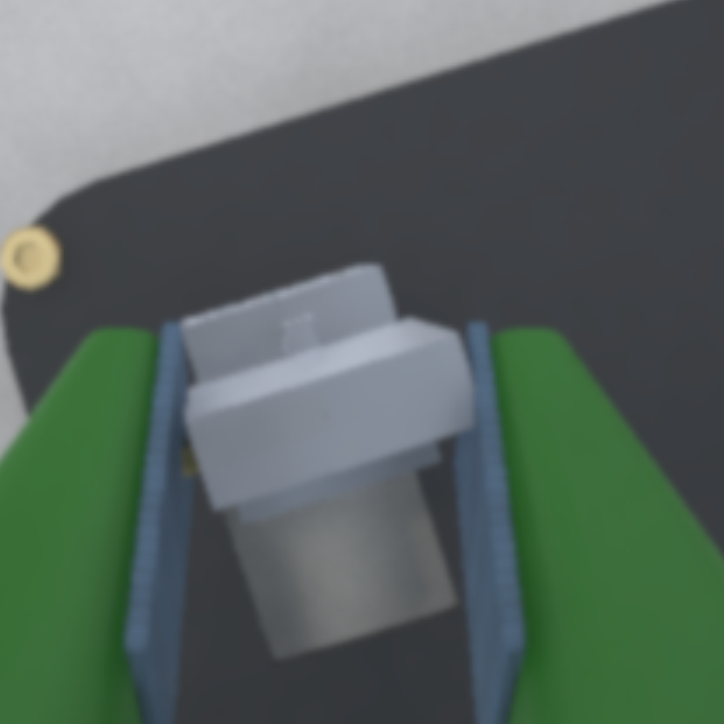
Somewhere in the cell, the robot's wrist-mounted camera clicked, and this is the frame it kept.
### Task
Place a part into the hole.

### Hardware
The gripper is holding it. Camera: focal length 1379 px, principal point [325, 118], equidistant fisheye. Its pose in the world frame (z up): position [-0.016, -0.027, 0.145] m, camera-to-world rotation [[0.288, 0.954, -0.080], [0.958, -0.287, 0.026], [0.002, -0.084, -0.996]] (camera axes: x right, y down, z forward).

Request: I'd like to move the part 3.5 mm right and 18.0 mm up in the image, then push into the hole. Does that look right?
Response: No. That move goes the wrong way. Tilt the part's rear end 5° left, pivoting on its tip. Shift the part 3.5 mm right and 18.0 mm down in the image. Then guide it straight in.

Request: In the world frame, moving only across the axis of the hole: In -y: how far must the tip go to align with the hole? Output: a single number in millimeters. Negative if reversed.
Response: +1.8

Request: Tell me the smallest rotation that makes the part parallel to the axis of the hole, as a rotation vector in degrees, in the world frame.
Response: [6, 0, 0]

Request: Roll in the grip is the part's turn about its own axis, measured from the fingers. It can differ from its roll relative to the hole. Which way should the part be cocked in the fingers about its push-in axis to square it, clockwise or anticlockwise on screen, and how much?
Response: clockwise, 17°

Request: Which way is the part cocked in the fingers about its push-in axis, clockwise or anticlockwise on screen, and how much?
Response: anticlockwise, 17°

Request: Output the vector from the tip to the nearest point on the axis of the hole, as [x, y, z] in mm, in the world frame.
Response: [18.3, -1.8, 0.0]

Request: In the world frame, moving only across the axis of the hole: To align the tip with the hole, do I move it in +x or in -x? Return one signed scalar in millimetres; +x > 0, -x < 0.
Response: +18.3

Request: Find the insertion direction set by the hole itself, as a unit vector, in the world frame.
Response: [0.00, 0.00, -1.00]

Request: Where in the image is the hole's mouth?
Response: [337, 550]

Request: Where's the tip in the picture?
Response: [299, 382]

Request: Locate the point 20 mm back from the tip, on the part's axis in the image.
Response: [320, 404]

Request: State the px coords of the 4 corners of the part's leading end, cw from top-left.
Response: [187, 324], [358, 271], [410, 438], [241, 492]

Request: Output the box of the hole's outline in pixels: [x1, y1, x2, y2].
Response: [213, 429, 459, 665]

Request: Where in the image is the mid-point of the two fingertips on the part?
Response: [325, 396]

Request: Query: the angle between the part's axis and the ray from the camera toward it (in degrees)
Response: 7

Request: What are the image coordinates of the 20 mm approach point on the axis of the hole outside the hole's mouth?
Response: [339, 602]

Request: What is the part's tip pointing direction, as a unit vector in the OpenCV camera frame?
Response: [-0.10, 0.11, 0.99]

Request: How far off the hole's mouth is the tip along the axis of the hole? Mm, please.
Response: Unclear when looking along the axis: about 4 to 19 mm. A look from the side would settle it.

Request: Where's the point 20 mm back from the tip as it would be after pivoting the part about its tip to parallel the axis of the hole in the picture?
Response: [295, 410]

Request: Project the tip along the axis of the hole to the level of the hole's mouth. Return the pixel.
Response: [301, 371]
